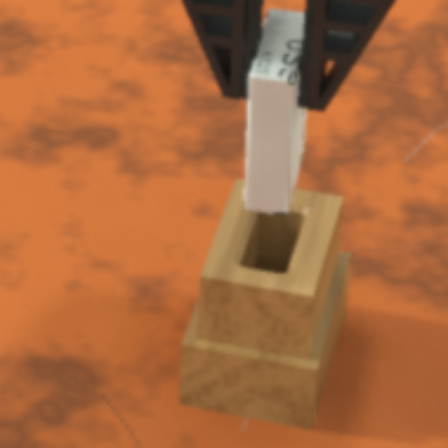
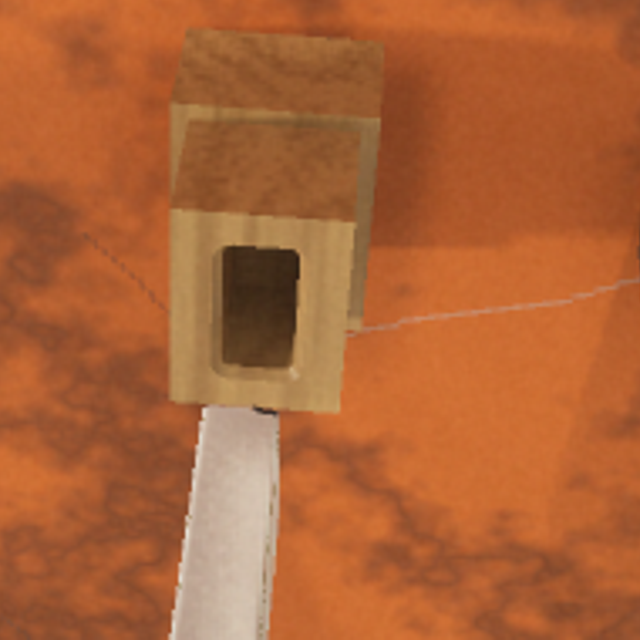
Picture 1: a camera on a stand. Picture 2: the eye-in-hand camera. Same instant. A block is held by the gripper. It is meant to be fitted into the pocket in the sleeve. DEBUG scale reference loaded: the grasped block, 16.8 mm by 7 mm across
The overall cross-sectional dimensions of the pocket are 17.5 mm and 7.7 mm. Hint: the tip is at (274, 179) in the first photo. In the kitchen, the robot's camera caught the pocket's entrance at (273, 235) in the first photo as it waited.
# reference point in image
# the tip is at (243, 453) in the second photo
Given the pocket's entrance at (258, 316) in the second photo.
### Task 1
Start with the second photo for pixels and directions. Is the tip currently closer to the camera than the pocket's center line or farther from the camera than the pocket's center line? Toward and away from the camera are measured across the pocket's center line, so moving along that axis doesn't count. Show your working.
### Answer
The second photo: tip at (243, 453), pocket at (258, 316)
The first photo: tip at (274, 179), pocket at (273, 235)
Let g be the gap along the axis, d the offset away from the second photo's camera, and s the offset to the right in the second photo
s ≈ 0.2 mm
In the second photo it looks 12.2 mm out along the axis: 0.75 g + 0.66 d = 12.2
In the first photo it looks 8.9 mm out along the axis: 0.8 g - 0.58 d - 0.12 s = 8.9
Solving: g = 13.5 mm, d = 3.2 mm
=> farther
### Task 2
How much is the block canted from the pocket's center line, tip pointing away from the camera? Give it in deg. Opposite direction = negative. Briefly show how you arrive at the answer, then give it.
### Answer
If it were straight, the block would be seen about 54° from end-on
It's seen about 60° from end-on
Its rear end leans 60 - 54 = 6° farther from the camera, so its tip points closer to the camera
=> -6
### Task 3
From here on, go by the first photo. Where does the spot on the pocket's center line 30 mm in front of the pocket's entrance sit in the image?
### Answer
(284, 81)
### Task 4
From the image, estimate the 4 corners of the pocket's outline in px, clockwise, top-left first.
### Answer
(260, 201), (306, 209), (286, 271), (238, 263)
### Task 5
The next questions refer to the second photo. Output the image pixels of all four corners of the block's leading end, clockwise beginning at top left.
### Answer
(209, 404), (273, 407), (275, 498), (214, 495)
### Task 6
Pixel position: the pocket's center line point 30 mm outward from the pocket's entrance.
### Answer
(222, 602)
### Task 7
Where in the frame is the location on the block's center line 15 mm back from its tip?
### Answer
(224, 618)
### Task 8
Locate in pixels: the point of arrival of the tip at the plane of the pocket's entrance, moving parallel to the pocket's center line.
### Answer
(257, 338)
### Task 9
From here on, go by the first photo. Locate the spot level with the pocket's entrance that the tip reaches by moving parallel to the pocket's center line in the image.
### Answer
(269, 247)
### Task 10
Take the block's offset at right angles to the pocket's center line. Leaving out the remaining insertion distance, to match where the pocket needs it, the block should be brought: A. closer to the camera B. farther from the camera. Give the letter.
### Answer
B
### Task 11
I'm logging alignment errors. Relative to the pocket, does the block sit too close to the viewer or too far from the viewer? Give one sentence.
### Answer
It sits too close to the viewer.
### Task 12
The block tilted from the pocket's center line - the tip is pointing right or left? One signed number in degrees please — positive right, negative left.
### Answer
1
